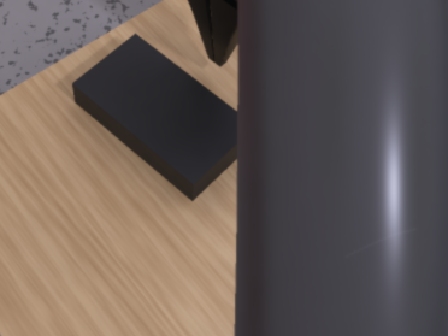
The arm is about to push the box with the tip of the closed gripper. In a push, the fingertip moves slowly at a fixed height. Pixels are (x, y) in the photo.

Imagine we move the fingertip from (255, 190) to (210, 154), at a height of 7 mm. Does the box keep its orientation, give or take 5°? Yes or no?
Yes
